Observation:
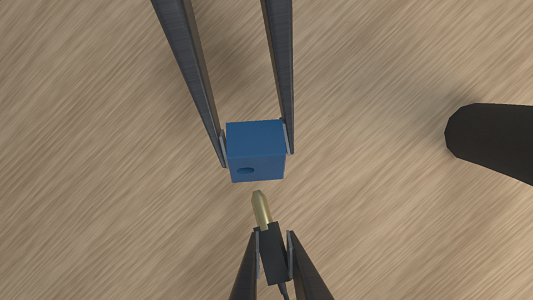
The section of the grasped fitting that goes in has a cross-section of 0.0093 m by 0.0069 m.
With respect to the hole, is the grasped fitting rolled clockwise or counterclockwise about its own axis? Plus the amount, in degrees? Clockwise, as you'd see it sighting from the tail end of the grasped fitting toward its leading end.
Hard to tell from this view: somewhere between 14 deg counterclockwise and 43 deg counterclockwise. A closer look or another angle would help.

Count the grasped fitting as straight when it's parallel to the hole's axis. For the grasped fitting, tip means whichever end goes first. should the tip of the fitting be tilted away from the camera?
yes

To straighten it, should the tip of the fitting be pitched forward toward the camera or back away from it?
The tip should be pitched back away from the camera.

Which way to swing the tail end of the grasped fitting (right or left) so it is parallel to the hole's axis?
Left

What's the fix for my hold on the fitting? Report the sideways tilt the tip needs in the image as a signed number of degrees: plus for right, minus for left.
11°

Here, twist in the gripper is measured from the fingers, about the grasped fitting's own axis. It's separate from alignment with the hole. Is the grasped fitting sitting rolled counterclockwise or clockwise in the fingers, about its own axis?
Counterclockwise

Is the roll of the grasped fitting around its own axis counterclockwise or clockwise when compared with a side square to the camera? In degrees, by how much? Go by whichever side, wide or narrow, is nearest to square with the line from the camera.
Unclear from this view: probably between 14 deg counterclockwise and 43 deg counterclockwise. I'd look again from closer, or from another side.

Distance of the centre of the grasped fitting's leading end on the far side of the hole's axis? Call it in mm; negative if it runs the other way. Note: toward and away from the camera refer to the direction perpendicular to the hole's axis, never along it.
+12.7

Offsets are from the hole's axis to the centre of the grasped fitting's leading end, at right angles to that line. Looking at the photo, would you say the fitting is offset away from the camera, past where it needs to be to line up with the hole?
Yes
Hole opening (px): (245, 170)
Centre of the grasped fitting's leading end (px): (256, 190)
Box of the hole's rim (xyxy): [236, 167, 254, 173]
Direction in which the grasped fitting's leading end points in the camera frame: [-0.27, -0.93, 0.23]
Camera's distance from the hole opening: 18.4 cm
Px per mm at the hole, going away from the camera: 0.8
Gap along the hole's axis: 6.9 mm
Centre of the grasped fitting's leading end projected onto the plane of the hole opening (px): (255, 179)
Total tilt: 19 deg
